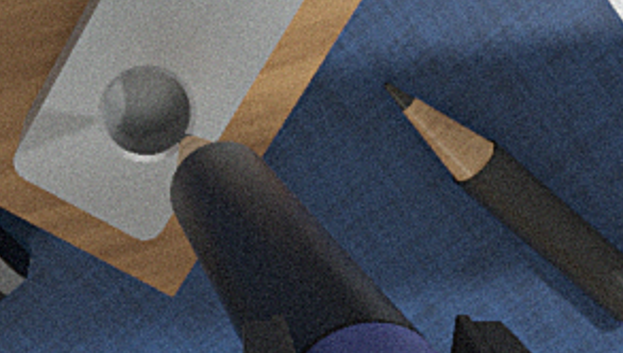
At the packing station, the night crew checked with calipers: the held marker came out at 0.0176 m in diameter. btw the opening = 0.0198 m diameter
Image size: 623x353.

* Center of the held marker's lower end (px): (183, 136)
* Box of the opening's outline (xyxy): [103, 71, 190, 156]
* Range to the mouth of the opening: 24.3 cm
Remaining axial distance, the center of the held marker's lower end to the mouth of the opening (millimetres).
Can't tell exactly when looking along the axis: probably 21 to 46 mm. A look from the side would settle it.
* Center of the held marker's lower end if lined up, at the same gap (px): (152, 141)
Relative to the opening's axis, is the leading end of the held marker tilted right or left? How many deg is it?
5 degrees left
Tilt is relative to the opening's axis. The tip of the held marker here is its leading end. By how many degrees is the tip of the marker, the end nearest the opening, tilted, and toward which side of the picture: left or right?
5° to the left
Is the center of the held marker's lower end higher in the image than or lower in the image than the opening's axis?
Higher
